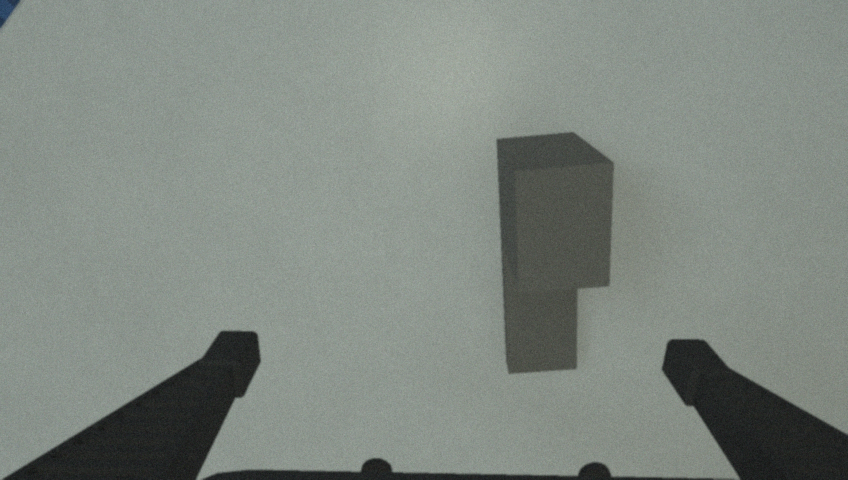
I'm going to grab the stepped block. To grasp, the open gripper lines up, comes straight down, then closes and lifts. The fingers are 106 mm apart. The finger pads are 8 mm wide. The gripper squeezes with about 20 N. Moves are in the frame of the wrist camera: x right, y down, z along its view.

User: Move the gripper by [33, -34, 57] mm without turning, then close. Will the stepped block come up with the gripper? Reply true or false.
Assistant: true

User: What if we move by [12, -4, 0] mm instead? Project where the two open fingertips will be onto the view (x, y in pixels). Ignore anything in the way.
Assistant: [304, 332] and [708, 339]

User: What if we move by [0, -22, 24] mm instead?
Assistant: [283, 259] and [629, 265]
